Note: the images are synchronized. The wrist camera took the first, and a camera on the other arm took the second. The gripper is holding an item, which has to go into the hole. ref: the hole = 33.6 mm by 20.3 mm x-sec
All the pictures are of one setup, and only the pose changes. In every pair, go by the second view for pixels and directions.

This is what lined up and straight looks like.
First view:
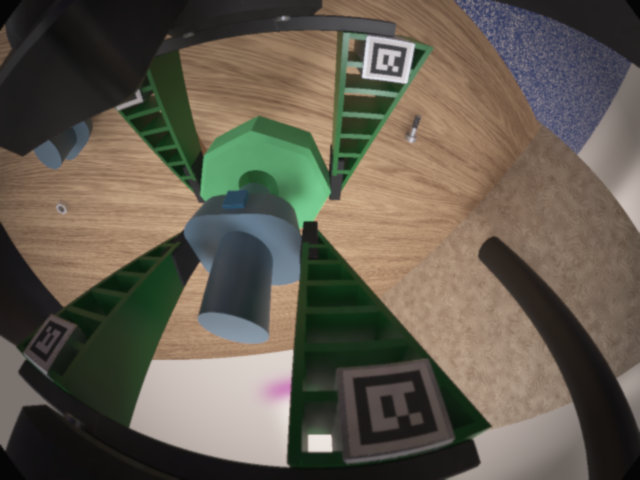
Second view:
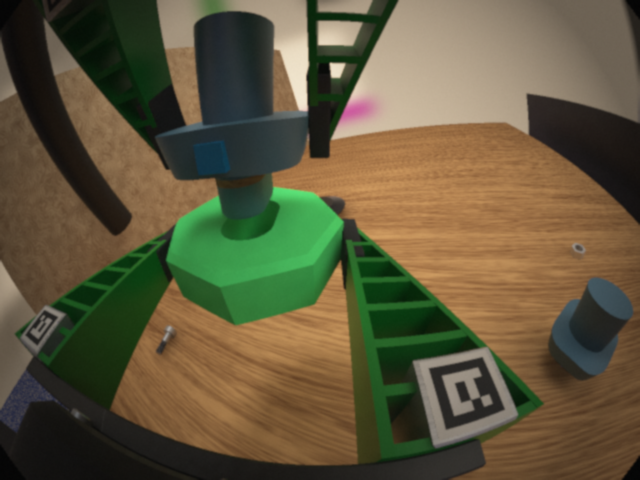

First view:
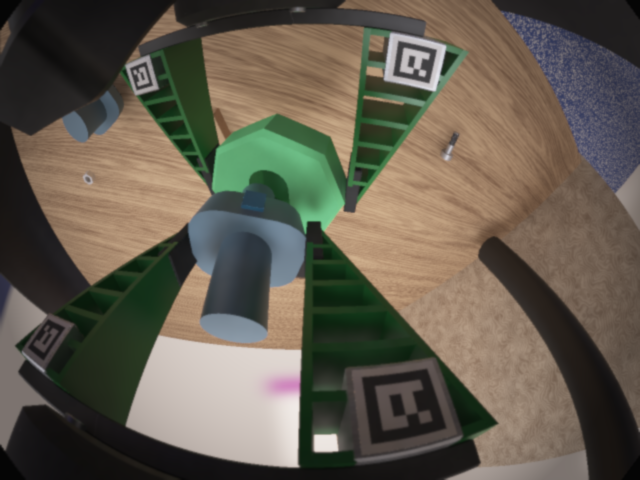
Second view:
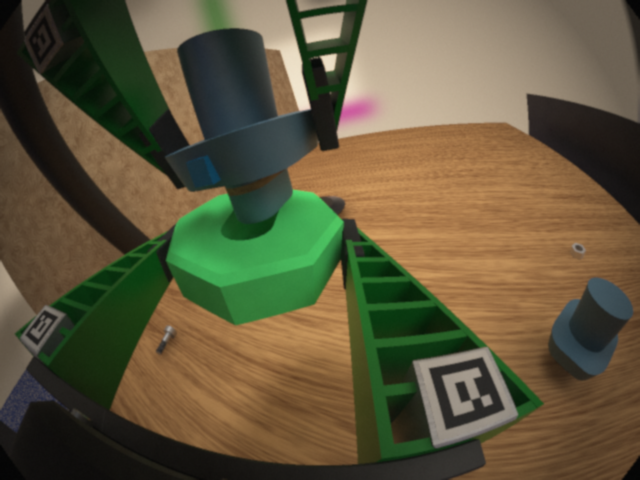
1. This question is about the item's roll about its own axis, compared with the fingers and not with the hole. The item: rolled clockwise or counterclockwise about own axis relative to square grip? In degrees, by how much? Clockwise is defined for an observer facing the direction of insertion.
Clockwise, 17°

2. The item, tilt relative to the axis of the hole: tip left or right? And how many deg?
Right, 10°
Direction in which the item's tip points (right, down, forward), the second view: [0.19, 0.83, 0.53]
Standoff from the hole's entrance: 3.7 mm
